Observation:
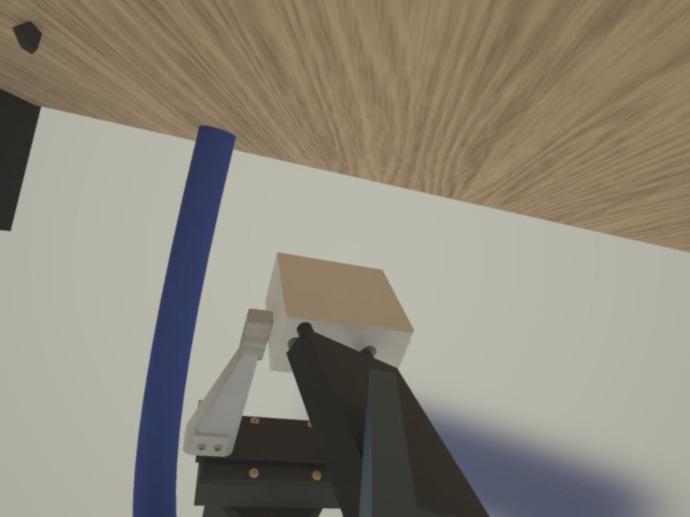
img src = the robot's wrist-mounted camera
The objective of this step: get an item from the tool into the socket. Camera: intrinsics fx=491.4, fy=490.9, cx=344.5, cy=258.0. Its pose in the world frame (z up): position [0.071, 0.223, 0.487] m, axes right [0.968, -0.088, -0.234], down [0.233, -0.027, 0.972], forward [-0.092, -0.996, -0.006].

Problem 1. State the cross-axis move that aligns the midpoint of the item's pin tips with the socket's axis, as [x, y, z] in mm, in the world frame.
[1.1, -3.4, 6.1]
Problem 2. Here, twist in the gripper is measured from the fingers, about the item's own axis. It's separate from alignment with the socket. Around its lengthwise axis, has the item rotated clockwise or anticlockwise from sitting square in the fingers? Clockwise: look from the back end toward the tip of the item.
clockwise
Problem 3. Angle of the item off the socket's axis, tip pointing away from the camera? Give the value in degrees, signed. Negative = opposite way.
-4
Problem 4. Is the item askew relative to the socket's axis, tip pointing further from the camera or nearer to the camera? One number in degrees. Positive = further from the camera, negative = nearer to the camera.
-4
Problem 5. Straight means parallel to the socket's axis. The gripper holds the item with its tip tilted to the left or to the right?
The tip is tilted to the left.
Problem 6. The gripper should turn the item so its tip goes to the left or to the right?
So the tip goes to the right.
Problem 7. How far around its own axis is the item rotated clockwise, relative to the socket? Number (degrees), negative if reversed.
22
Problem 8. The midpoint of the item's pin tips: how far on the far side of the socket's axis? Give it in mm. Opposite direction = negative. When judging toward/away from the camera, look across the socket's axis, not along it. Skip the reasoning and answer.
-6.9
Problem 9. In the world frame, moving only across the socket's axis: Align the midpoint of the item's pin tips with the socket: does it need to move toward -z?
no
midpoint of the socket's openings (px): [333, 348]
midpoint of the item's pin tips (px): [335, 341]
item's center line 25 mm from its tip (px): [356, 384]
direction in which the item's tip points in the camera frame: [-0.32, -0.47, 0.82]
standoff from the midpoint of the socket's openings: 4.7 mm
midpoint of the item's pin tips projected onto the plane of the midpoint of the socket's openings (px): [333, 334]
